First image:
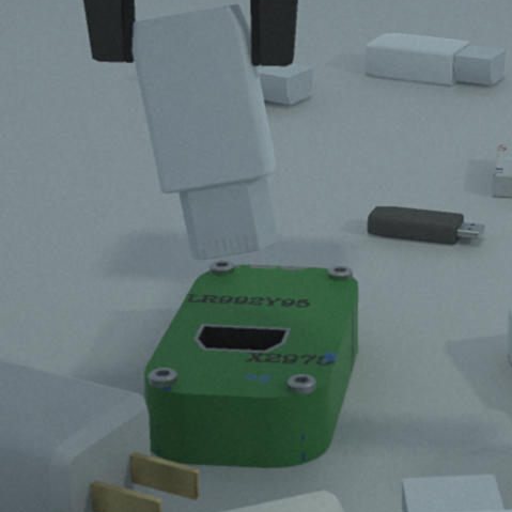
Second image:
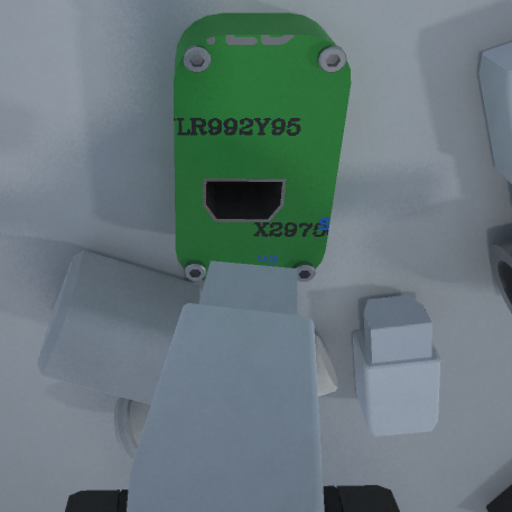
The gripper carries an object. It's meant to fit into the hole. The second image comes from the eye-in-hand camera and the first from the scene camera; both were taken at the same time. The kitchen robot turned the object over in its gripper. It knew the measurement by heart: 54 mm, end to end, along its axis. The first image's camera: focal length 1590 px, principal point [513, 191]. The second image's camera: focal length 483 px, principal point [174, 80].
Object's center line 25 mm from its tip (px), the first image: [212, 142]

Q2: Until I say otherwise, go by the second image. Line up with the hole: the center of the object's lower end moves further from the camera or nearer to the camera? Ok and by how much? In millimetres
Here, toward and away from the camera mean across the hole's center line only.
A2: 4.8 mm nearer

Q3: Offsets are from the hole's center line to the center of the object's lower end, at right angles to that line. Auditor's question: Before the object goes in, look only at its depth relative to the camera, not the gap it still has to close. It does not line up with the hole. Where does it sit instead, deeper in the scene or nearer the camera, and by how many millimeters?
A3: Deeper in the scene, 4.8 mm
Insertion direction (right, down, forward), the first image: [-0.04, 0.94, 0.33]
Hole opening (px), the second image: [243, 200]
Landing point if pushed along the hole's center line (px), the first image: [236, 347]

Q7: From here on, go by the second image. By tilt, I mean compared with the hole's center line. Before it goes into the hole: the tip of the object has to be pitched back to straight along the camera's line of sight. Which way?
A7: Toward the lens
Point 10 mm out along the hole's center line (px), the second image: [247, 226]
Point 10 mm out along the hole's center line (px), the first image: [239, 299]
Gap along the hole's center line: 23.9 mm
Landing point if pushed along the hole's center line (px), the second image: [242, 215]
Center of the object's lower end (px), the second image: [253, 286]

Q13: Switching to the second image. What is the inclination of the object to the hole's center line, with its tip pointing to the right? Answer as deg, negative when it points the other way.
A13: 10.0

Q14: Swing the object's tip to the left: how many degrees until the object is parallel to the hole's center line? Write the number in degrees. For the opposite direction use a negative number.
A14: 10.0
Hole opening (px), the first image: [240, 338]

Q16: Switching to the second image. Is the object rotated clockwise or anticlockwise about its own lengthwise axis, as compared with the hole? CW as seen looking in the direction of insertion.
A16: Anticlockwise
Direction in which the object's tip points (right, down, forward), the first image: [0.17, 0.98, 0.14]
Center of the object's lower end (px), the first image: [234, 250]

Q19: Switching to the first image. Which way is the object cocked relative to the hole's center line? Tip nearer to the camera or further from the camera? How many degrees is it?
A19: 12.8 degrees nearer

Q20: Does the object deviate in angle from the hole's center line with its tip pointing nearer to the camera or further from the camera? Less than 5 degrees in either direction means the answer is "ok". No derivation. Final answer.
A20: Nearer

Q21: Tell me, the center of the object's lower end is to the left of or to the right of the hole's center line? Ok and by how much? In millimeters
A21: 1.0 mm left

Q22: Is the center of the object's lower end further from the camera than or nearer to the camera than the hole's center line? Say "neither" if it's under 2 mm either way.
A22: Nearer
